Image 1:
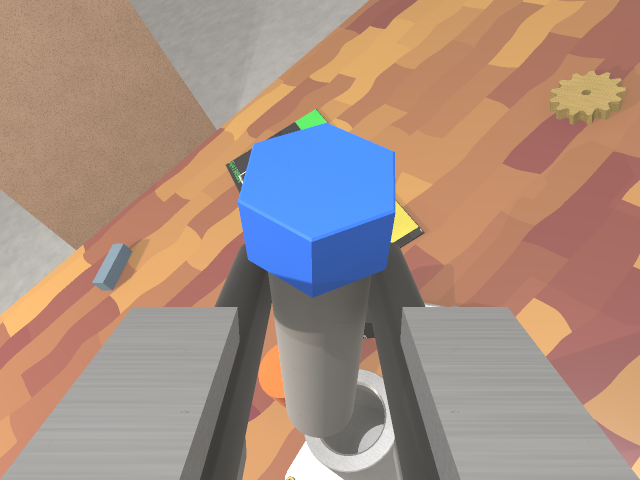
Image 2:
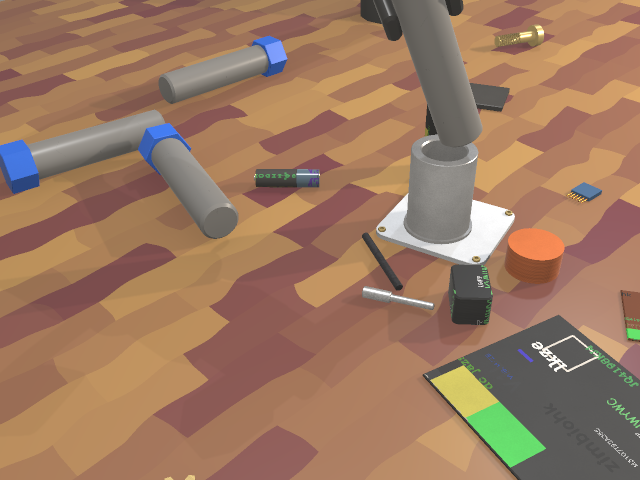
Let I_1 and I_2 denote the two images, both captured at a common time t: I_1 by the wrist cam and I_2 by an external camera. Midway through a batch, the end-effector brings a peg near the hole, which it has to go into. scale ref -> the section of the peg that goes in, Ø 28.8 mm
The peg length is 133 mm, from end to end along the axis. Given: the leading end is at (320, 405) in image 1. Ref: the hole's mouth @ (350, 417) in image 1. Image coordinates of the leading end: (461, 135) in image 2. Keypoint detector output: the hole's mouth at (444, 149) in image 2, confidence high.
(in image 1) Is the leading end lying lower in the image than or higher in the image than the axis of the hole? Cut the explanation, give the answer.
higher

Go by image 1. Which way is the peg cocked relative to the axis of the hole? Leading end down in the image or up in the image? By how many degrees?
down, 1°

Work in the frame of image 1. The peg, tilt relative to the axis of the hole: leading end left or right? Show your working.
Leading end at (320, 405)
50 mm back along its center line: (320, 349)
If it were straight, that would be at (269, 356)
The difference has a component of 47.5 px right
At about 2.64 px/mm, that's 47.5 / 2.64 = 18.0 mm
Its back end leans asin(18.0 / 50) = 21° that way, so its leading end points left
Answer: left
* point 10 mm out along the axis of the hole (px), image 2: (445, 136)
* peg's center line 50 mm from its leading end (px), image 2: (440, 70)
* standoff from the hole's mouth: 11.2 mm
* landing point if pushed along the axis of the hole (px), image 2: (460, 150)
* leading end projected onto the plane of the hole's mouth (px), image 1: (329, 413)
